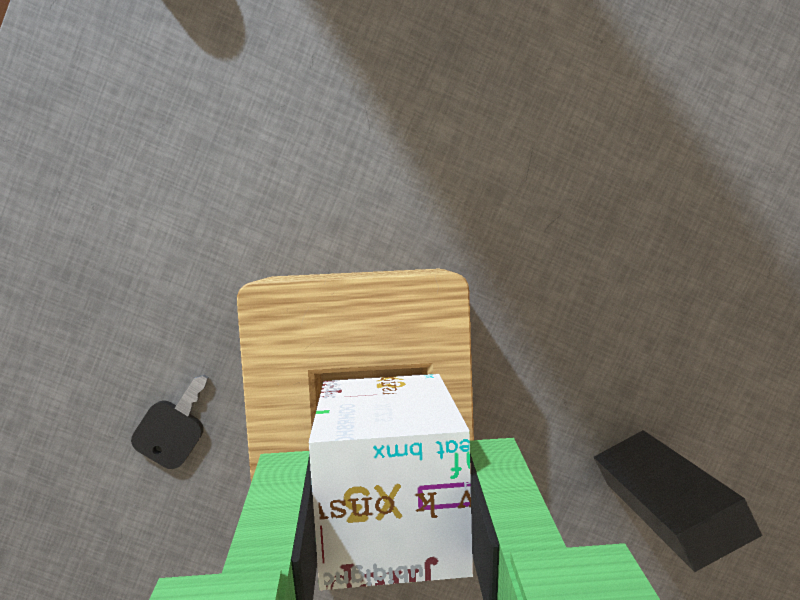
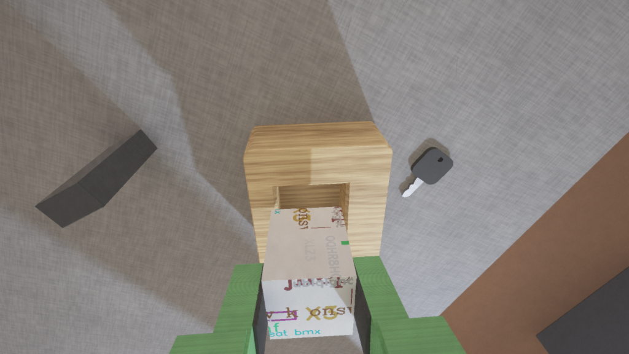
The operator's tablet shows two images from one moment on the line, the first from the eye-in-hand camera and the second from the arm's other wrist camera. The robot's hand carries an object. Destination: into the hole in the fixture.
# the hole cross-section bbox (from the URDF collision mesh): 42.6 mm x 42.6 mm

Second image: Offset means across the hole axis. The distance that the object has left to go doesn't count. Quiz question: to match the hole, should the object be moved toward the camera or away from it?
Toward it

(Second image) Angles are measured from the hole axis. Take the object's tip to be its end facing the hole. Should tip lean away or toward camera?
toward

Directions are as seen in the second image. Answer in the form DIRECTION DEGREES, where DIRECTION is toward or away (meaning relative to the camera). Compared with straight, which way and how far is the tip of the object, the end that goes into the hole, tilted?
away 2

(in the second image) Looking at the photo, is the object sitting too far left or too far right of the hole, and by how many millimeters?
Too far left, 3.9 mm
